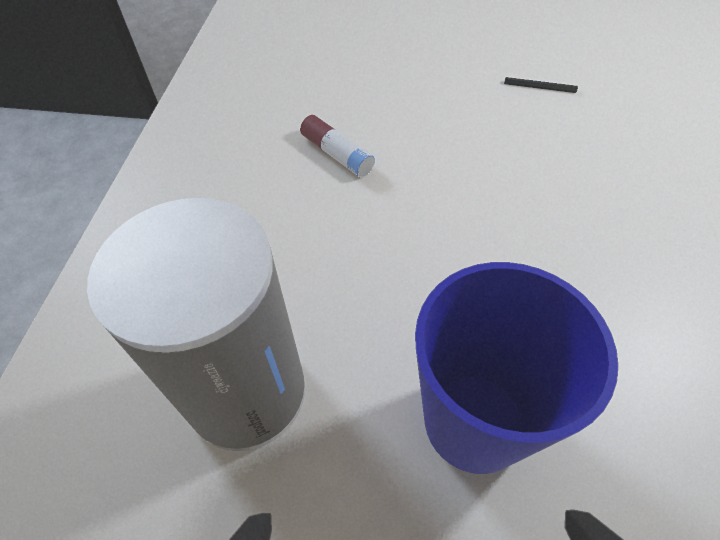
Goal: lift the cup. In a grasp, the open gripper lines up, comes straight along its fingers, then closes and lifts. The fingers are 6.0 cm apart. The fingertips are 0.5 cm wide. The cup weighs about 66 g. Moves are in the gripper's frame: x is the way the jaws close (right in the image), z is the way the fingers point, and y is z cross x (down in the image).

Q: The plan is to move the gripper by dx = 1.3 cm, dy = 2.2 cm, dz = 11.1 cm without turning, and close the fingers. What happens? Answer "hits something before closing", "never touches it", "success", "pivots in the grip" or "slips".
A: hits something before closing

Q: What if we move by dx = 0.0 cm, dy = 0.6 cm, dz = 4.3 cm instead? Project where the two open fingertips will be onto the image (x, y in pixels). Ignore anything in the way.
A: [298, 442] and [506, 440]

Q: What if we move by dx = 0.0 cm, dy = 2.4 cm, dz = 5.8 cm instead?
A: [306, 472] and [492, 470]
